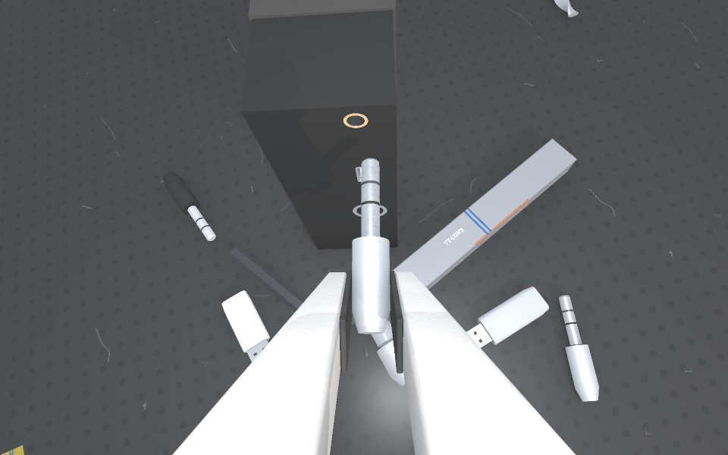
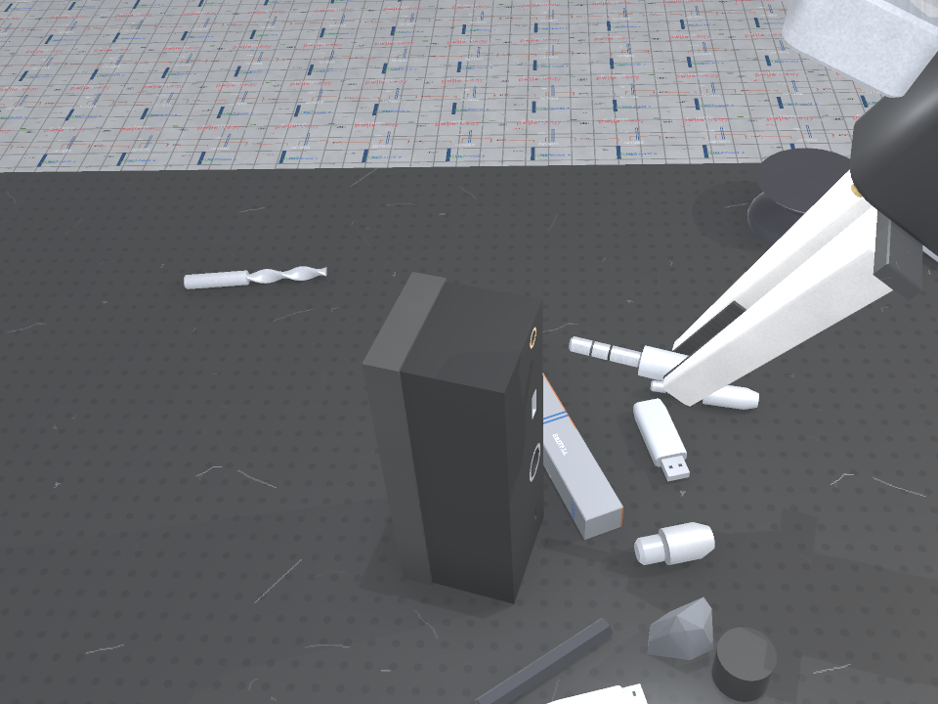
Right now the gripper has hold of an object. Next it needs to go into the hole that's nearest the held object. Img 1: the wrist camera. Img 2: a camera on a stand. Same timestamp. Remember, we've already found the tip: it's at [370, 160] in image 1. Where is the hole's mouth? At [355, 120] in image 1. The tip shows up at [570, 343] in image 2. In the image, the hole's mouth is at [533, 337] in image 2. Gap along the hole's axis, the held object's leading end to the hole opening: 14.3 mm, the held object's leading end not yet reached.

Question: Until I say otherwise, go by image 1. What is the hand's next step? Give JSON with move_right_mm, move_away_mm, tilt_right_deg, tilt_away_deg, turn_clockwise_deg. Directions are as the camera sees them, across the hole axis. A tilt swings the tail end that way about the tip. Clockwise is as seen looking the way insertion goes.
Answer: {"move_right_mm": -5.2, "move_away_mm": -3.8, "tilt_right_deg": 0, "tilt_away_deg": -3, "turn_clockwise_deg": 0}
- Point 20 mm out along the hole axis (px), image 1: [355, 169]
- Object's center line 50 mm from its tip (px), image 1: [371, 301]
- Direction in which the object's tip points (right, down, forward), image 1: [0.00, -0.95, 0.31]
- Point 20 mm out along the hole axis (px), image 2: [580, 347]
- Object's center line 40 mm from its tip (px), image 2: [665, 366]
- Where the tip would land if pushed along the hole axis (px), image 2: [536, 336]
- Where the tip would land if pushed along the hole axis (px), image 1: [370, 126]
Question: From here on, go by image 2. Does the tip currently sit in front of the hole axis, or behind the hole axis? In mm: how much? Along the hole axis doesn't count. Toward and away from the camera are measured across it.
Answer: Behind, 6 mm
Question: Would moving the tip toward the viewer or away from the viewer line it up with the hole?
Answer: Toward
